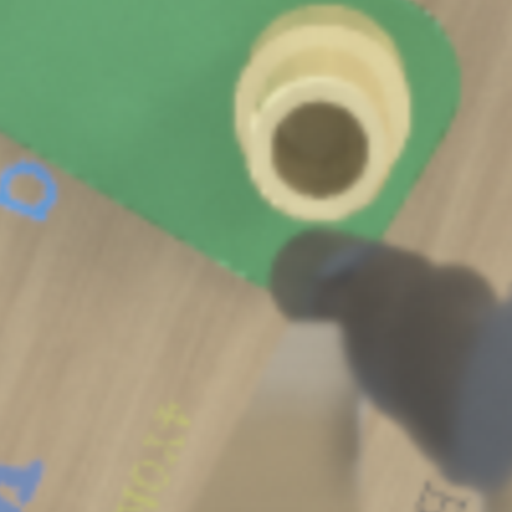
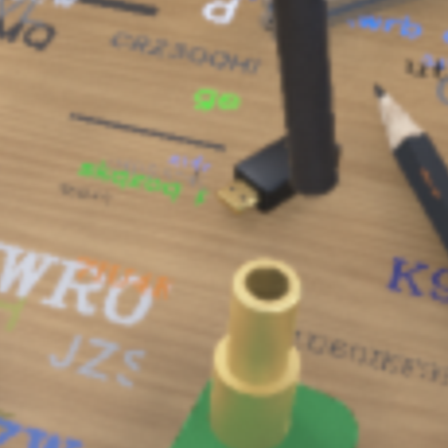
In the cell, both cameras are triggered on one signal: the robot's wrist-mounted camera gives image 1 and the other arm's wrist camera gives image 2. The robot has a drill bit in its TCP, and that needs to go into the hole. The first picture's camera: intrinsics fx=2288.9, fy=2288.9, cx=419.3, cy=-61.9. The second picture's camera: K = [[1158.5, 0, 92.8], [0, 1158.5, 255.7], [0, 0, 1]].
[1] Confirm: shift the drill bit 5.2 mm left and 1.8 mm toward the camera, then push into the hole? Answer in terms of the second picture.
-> Not yet. Swing the drill bit's rear end 11° right and 2° toward the camera, pivoting on its leading end. Then make that move, and slide it straight in.

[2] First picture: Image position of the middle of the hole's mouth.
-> [319, 150]

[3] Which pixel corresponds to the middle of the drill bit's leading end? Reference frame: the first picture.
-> [320, 279]

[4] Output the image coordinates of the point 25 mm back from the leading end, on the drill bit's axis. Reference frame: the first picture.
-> [353, 298]

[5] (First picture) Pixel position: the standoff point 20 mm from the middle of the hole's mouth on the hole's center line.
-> [316, 194]

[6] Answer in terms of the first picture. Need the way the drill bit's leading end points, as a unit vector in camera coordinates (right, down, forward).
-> [-0.12, 0.10, 0.99]

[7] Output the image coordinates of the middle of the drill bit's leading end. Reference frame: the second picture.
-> [315, 184]

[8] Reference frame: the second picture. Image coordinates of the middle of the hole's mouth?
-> [267, 283]

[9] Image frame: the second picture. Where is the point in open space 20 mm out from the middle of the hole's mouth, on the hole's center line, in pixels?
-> [278, 201]

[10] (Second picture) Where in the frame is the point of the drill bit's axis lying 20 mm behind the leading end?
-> [305, 79]

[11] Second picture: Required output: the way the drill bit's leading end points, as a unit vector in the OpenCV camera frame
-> [0.20, 0.71, 0.68]

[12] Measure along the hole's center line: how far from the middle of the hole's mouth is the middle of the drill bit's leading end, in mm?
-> 22.9 mm

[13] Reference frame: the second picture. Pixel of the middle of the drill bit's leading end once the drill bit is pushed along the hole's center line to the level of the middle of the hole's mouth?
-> [299, 280]

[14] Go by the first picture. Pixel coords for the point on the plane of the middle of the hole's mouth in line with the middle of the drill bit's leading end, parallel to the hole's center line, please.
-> [323, 218]
